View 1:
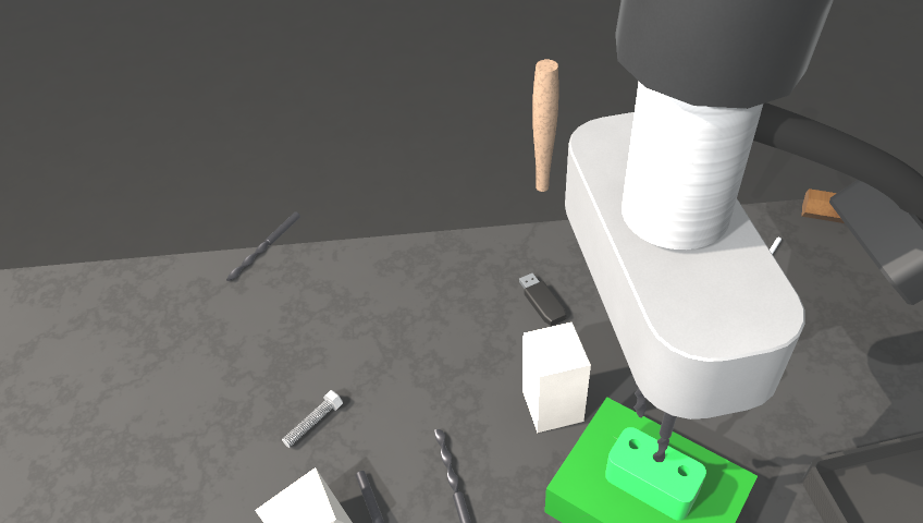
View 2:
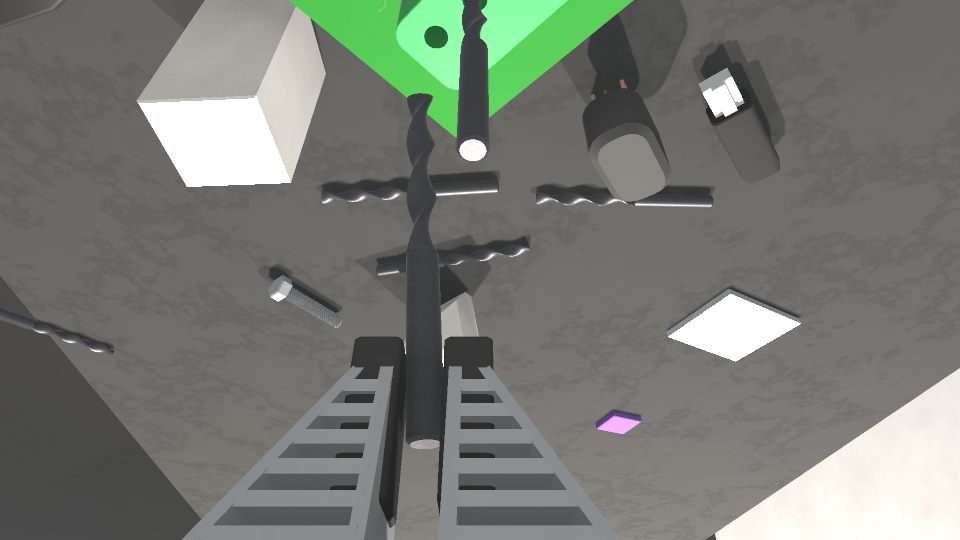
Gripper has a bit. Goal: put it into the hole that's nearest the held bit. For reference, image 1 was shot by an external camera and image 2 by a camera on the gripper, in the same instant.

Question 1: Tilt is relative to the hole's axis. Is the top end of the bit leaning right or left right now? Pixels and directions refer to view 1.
Left

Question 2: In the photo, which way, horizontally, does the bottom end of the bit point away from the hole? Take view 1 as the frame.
Right

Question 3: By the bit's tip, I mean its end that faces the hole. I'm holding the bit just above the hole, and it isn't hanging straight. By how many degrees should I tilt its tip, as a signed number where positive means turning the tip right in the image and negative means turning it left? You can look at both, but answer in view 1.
-4°

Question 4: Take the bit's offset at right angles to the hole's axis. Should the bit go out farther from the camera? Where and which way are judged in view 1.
No

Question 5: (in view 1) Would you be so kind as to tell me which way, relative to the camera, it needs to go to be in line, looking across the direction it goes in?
Toward the camera

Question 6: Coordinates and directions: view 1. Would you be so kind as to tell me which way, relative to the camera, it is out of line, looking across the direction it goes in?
Away from the camera

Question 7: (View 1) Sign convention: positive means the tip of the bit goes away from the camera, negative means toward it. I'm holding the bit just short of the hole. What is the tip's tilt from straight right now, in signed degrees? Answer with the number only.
7

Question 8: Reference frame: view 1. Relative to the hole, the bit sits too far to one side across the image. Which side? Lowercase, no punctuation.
left

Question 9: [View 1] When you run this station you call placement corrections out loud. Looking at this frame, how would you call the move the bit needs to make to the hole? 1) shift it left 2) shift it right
2

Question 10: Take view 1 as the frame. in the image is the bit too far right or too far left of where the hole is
too far left
